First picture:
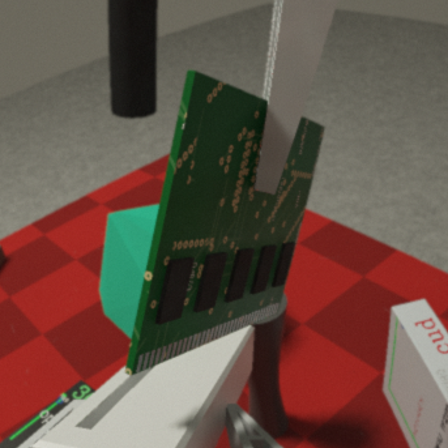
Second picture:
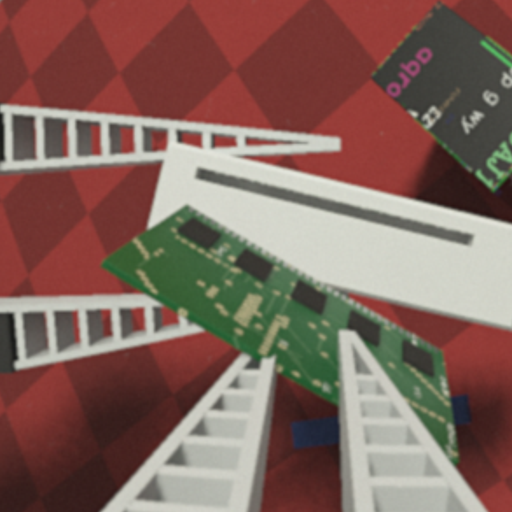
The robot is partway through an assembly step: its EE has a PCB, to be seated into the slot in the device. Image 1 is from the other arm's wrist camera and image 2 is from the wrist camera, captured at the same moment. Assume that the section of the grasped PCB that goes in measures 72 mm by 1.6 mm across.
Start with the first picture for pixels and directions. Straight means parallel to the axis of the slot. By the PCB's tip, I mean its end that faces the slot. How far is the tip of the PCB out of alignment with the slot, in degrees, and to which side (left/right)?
11 degrees, left

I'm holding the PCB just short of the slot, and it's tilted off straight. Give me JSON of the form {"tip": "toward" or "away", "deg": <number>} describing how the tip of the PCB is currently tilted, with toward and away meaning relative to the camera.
{"tip": "away", "deg": 5}

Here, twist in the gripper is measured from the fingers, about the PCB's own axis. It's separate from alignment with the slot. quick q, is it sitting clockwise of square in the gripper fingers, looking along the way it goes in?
yes

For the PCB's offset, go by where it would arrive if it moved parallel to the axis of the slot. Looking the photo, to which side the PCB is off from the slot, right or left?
Right

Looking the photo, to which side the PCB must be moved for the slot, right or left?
Left

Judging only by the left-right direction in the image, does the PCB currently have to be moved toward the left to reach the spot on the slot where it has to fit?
Yes

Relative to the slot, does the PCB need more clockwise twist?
No.

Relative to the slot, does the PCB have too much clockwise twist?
Yes.

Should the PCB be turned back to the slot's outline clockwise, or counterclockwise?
counterclockwise

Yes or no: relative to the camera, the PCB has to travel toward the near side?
No

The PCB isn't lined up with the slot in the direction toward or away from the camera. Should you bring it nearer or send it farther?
Farther

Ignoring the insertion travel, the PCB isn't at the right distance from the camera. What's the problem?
It's too close to the camera.
